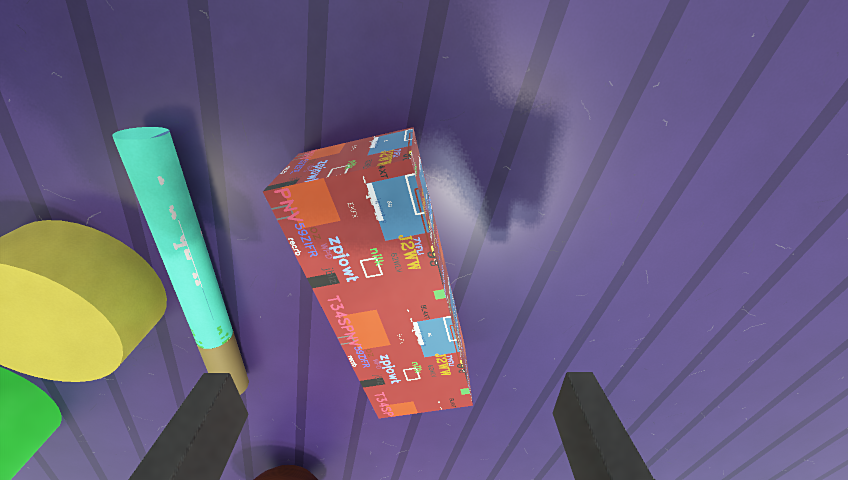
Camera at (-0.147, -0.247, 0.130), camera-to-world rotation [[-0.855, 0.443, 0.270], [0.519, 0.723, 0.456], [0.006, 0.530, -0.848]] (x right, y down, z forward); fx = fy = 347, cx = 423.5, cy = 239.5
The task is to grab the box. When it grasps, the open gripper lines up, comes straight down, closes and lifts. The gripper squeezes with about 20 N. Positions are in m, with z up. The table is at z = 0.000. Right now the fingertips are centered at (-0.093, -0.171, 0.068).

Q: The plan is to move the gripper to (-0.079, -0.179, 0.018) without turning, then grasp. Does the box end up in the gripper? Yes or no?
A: Yes

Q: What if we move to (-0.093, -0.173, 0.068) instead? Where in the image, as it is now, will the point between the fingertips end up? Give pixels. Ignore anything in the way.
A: (395, 392)

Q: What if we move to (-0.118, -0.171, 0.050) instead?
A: (468, 317)

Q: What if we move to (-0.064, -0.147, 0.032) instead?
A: (378, 371)

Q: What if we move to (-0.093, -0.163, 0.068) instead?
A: (414, 408)

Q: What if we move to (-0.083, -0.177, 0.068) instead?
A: (360, 395)

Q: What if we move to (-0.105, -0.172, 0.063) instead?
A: (431, 368)

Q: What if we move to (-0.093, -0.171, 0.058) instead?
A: (401, 366)
